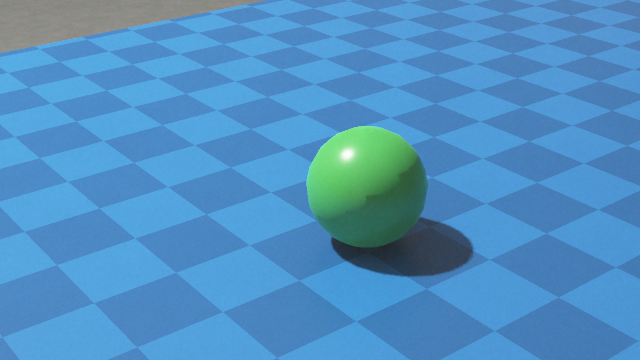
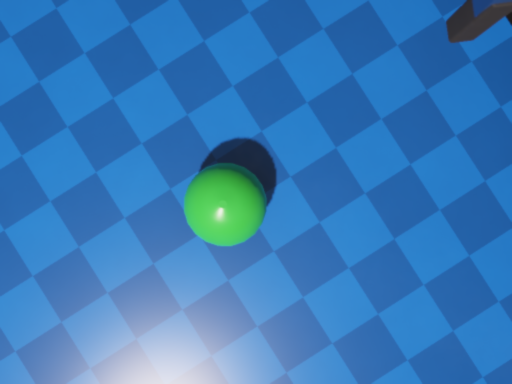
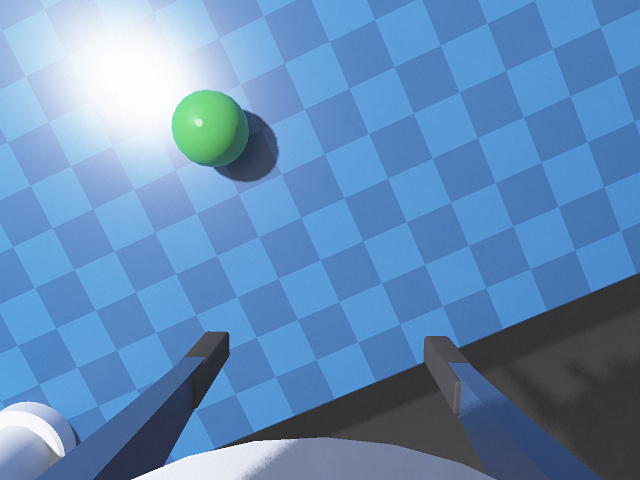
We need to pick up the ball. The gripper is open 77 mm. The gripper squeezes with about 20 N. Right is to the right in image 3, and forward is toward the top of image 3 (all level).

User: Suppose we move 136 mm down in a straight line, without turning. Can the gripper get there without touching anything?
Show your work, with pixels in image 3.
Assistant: Path of the gripper's tip: (326, 346) to (327, 276)
Height above the table: 217 mm to 81 mm
Nothing is in the way.
Answer: Yes
